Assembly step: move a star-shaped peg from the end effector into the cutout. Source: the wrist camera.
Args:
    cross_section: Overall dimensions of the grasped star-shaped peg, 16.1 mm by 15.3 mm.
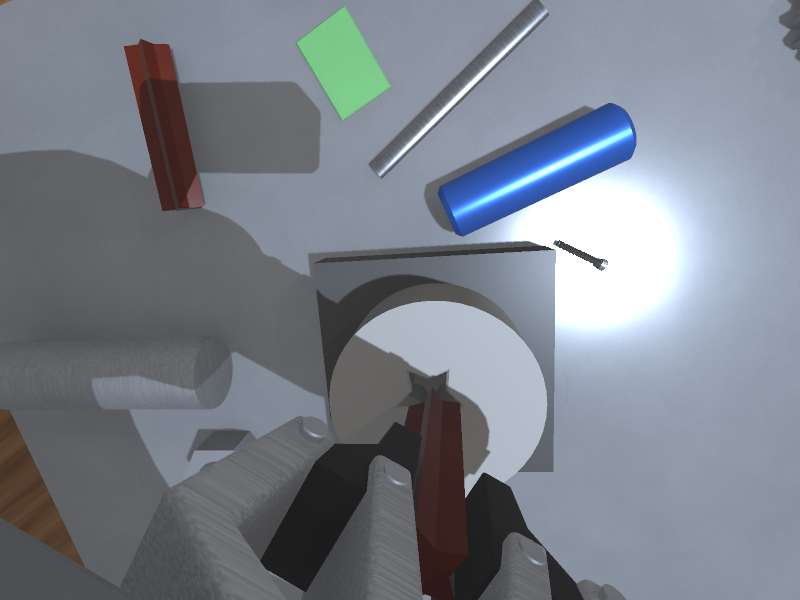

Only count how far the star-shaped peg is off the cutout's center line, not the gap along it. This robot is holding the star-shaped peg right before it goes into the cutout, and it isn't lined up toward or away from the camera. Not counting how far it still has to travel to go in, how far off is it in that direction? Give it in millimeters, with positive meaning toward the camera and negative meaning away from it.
-2 mm
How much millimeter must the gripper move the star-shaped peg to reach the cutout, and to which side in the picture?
2 mm to the left
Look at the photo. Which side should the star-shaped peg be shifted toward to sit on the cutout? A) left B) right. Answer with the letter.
A
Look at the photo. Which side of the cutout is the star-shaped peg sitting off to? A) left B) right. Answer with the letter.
B
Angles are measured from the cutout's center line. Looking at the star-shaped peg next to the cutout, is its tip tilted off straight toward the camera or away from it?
Its tip is tilted off away from the camera.
